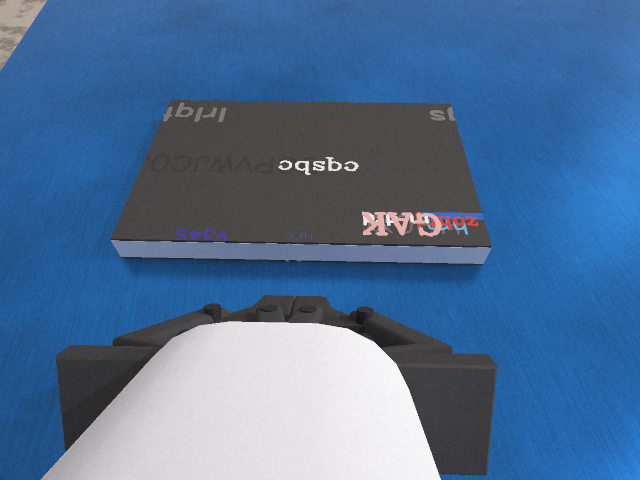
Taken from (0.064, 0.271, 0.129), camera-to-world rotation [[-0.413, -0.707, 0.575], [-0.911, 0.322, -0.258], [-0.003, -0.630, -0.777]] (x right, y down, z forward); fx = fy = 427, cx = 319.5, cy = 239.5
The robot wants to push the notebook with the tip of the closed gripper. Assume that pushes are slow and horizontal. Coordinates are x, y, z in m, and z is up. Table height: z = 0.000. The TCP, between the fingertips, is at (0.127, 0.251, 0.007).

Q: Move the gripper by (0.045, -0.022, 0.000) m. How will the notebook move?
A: It slides along with almost no turn.
